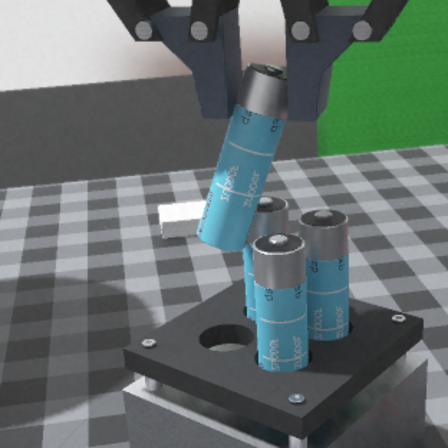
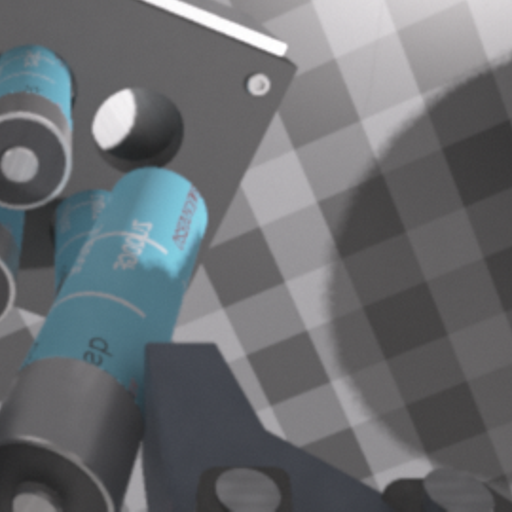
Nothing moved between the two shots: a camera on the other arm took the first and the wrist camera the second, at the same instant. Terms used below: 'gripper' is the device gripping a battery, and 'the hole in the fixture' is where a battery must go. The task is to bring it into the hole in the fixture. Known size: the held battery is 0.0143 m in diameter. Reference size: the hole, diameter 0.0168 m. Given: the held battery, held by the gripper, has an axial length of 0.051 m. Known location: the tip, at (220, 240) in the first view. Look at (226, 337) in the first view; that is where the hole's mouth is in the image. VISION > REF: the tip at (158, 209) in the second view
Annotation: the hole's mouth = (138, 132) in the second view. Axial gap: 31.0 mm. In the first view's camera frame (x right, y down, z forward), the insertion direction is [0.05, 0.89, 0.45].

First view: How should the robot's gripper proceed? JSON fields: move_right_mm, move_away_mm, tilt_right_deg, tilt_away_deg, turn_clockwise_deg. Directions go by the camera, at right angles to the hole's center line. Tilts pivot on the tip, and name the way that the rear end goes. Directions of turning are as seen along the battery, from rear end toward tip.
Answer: {"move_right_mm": -0.3, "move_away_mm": -1.1, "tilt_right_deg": -20, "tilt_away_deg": -2, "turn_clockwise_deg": 0}
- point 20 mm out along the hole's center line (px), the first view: (222, 277)
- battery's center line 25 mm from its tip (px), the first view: (245, 159)
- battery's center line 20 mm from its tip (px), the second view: (123, 295)
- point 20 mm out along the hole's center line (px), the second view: (149, 173)
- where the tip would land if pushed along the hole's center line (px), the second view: (138, 138)
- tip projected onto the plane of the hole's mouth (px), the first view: (227, 335)
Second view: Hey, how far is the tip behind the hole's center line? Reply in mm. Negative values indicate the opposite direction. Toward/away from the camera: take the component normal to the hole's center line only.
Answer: 1.2
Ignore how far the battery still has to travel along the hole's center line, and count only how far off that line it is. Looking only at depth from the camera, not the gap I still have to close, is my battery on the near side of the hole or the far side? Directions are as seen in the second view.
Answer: It's on the far side.
